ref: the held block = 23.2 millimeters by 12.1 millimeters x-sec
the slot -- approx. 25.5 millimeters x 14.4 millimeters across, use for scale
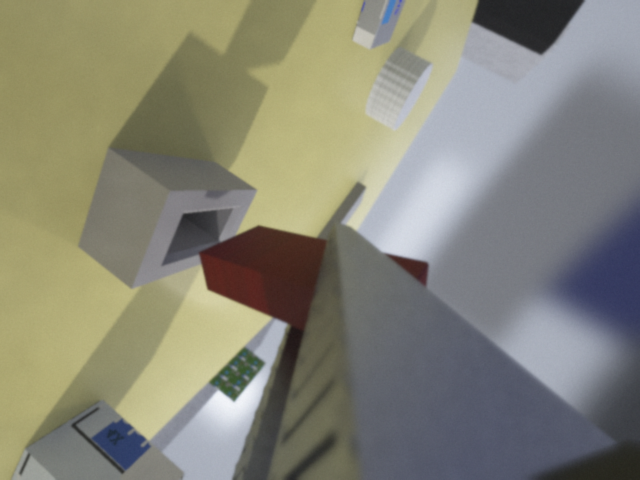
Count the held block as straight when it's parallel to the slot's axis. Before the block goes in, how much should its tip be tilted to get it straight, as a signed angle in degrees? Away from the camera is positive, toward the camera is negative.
-27°

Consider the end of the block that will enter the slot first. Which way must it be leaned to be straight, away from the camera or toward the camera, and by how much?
Toward the camera, 27°

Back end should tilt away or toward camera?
away

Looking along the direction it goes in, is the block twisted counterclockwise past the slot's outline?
Yes.

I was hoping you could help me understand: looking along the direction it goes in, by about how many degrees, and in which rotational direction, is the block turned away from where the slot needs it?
18° counterclockwise

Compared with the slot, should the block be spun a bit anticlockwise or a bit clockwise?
clockwise

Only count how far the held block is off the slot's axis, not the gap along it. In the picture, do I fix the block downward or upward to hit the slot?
Fix it upward in the picture.

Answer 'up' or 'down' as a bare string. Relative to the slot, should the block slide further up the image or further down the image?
up

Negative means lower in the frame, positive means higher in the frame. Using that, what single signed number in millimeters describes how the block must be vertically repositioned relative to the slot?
+0.8 mm

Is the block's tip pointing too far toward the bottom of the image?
Yes

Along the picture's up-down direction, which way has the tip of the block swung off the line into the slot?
Downward

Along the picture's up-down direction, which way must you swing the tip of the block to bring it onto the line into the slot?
Upward
